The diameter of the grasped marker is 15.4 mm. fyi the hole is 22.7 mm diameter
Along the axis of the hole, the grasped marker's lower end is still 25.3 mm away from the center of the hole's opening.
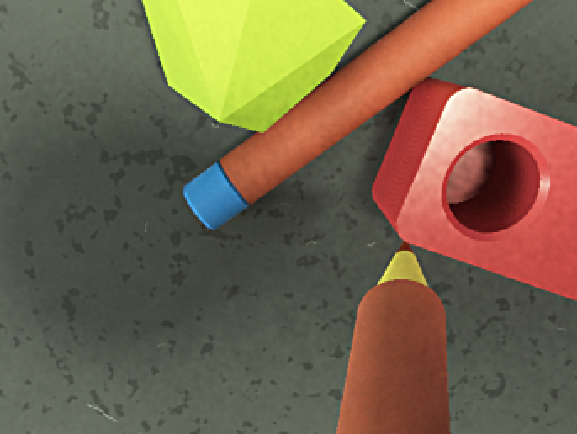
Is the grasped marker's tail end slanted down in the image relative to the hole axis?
yes
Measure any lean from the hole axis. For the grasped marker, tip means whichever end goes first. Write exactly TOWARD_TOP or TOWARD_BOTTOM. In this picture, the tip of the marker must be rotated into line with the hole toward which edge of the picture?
TOWARD_BOTTOM
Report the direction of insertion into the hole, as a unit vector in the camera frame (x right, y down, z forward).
[0.01, -0.41, 0.91]
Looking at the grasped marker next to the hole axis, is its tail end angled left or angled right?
left
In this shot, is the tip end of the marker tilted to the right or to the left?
It's tilted to the right.
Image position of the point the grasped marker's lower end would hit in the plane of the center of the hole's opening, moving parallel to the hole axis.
[386, 217]
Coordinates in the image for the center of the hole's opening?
[495, 188]
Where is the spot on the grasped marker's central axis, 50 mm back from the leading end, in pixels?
[397, 367]
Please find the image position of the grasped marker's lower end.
[405, 245]
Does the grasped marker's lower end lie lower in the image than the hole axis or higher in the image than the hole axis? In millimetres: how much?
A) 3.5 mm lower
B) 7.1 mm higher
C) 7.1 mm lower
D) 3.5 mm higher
C
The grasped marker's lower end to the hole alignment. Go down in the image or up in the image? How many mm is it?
up, 7.1 mm
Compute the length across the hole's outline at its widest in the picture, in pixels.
100 px
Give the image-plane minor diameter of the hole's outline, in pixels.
87 px
